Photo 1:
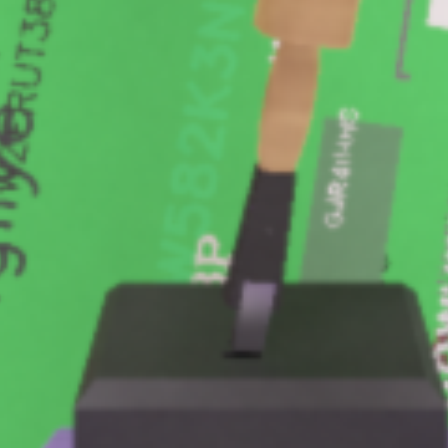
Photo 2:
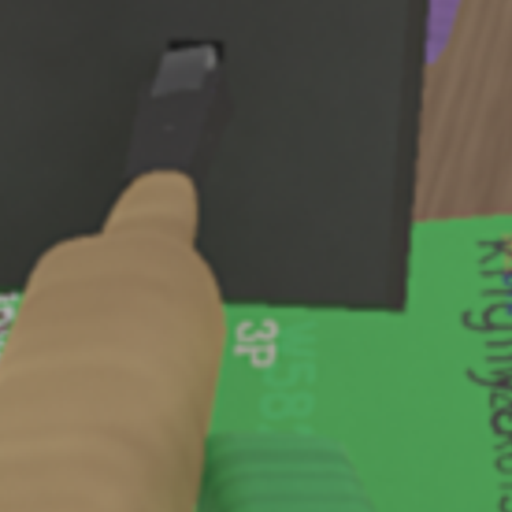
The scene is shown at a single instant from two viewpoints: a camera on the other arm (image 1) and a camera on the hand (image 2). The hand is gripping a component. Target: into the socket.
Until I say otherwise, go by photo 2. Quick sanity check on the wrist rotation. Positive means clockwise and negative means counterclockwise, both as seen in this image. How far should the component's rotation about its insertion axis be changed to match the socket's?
17°
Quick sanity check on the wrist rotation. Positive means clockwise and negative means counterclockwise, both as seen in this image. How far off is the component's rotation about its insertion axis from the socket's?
-17°
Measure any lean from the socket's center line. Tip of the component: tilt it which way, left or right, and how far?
10° to the left
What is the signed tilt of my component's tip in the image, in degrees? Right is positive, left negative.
10°
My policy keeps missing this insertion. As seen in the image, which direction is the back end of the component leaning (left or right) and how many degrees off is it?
Left, 10 degrees
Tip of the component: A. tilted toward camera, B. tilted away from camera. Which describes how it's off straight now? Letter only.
B
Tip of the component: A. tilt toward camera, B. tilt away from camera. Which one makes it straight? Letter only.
A
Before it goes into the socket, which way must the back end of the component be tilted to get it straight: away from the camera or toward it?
The back end must be tilted 4° away from the camera.
